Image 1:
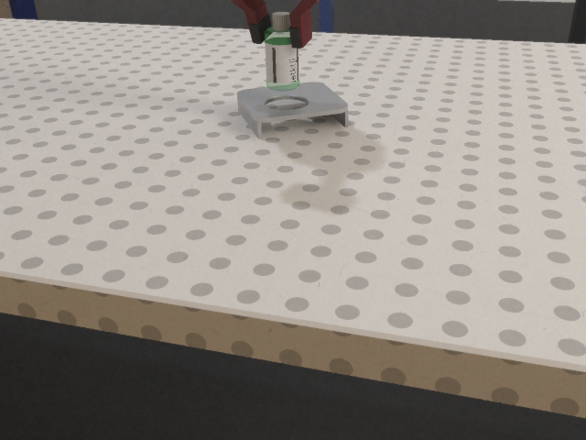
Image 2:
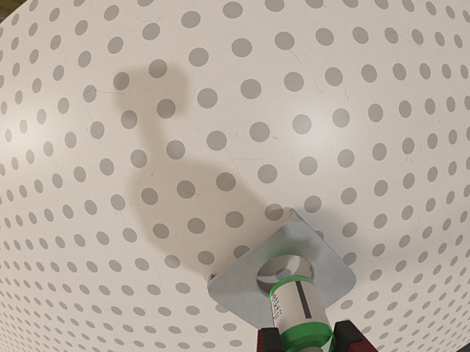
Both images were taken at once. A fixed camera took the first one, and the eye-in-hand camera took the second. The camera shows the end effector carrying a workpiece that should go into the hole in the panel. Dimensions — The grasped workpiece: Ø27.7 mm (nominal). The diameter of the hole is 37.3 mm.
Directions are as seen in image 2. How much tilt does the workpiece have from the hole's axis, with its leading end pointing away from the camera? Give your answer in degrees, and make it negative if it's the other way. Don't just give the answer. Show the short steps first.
If it were straight, the workpiece would be seen about 44° from end-on
It's seen about 44° from end-on
Its tail end leans 44 - 44 = 0°
So: 0

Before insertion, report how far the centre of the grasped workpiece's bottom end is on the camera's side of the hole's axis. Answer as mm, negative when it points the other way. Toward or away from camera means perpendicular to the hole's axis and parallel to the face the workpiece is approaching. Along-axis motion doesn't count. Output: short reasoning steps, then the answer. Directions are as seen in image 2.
Image 2: leading end at [292, 290], hole at [285, 279]
Image 1: leading end at [283, 86], hole at [286, 102]
Let g be the gap along the axis, d the offset away from image 2's camera, and s the offset to the right in image 2
s ≈ 2.3 mm
In image 2 it looks 8.2 mm out along the axis: 0.65 g + 0.76 d - 0.01 s = 8.2
In image 1 it looks 12.7 mm out along the axis: 0.95 g + 0.31 d + 0.07 s = 12.7
Solving: g = 13.4 mm, d = -0.7 mm
So: 0.7

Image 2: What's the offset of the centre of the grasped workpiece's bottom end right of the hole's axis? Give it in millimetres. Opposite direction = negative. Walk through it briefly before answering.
Leading end at [292, 290], hole at [285, 279]
Gap along the axis ≈ 13.5 mm
Pushed straight in, it lands at [288, 277]
Its miss has a component of 3.6 px right
Scale that way ≈ 1.55 px/mm
Offset = 3.6 / 1.55 = 2.3 mm
So: 2.3
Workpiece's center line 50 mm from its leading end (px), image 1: [281, 25]
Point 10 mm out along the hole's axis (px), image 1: [286, 90]
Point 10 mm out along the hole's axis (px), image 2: [287, 289]
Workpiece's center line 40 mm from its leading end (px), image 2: [305, 343]
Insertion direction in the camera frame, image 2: [0.03, -0.25, 0.97]
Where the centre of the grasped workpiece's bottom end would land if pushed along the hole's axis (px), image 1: [283, 102]

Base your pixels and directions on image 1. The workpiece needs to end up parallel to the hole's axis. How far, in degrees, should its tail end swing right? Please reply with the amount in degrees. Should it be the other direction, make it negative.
0

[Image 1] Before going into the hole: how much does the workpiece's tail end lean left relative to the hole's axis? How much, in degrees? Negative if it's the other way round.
0
